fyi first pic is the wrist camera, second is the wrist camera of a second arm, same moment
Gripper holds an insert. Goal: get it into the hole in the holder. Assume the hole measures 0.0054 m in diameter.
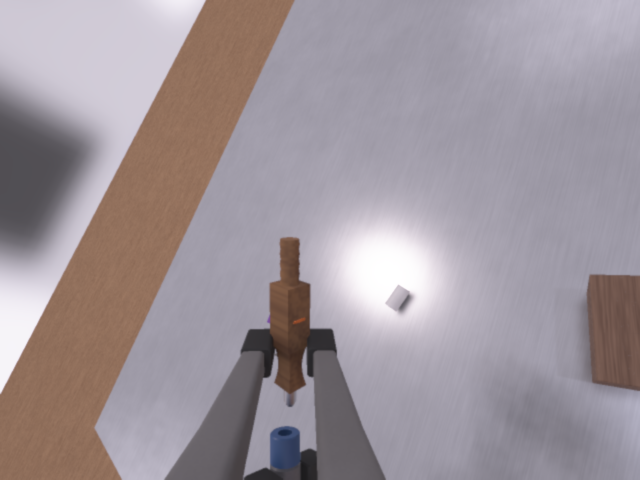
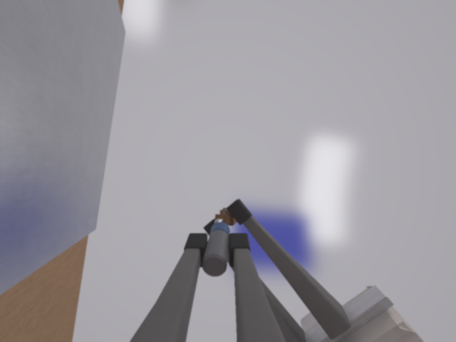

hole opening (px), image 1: x=285, y=432
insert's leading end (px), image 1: x=290, y=404
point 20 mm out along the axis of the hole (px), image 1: x=284, y=376
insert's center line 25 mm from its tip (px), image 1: x=290, y=344
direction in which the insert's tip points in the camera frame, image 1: [-0.01, 0.98, 0.18]
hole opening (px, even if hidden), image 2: x=220, y=230
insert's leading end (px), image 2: x=217, y=223
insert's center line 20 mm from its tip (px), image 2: x=224, y=219
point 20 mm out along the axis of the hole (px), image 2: x=222, y=217
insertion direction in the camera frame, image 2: [-0.05, 0.18, -0.98]
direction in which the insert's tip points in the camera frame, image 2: [-0.22, -0.05, -0.97]
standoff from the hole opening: 9 mm
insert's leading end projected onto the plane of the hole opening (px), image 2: x=215, y=229
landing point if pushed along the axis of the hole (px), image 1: x=290, y=429
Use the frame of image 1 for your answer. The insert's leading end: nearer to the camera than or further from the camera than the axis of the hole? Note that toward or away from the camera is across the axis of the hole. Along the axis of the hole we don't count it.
further
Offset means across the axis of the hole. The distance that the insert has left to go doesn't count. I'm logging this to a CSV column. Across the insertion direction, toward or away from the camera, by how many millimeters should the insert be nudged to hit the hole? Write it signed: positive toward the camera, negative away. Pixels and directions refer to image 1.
2
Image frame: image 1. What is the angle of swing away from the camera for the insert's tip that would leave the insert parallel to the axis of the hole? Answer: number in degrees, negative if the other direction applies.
-17
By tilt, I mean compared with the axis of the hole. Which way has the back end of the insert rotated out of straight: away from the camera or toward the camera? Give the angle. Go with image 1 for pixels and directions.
Toward the camera, 17°
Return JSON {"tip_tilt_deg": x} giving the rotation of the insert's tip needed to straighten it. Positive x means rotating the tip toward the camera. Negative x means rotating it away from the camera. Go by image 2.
{"tip_tilt_deg": -11}
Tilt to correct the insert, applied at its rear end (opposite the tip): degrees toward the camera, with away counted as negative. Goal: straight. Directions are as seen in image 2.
11°
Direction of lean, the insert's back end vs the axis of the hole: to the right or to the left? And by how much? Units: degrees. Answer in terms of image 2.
right, 13°
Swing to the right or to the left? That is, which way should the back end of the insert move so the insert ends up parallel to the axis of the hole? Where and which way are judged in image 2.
left
